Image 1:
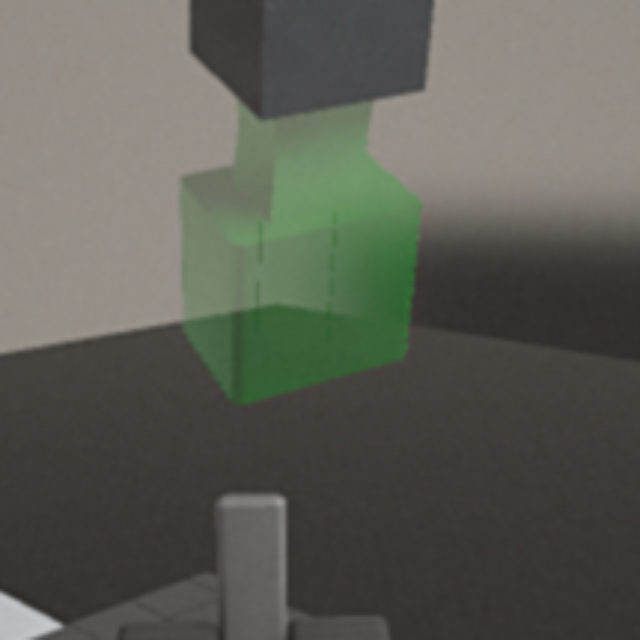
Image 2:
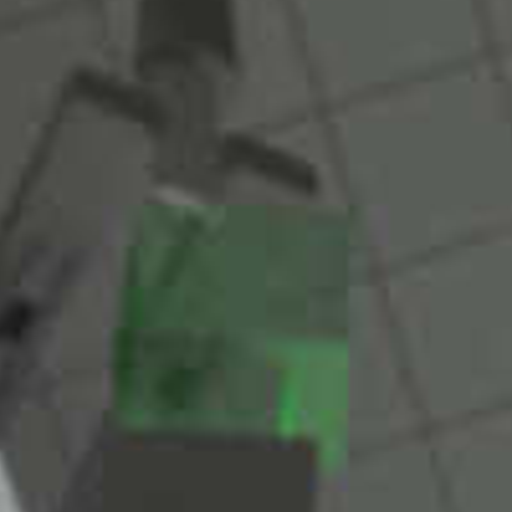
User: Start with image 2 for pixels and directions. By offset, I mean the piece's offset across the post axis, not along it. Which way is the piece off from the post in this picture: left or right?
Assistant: right
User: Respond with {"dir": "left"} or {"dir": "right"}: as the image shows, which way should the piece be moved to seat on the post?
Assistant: {"dir": "left"}
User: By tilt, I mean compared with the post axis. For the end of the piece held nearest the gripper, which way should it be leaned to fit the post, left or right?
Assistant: right
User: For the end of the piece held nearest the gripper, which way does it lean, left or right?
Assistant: left
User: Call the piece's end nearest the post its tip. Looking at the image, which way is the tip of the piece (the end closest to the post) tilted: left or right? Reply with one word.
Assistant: right
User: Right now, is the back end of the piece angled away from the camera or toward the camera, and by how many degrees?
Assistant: Away from the camera, 17 degrees
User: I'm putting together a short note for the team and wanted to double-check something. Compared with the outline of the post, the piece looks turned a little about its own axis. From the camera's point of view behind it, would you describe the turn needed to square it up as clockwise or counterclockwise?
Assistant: Clockwise
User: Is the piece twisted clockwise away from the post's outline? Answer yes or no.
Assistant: No
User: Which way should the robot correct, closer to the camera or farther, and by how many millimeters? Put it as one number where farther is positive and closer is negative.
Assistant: -1.0 mm
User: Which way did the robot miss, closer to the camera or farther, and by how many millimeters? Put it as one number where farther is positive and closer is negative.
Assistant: +1.0 mm
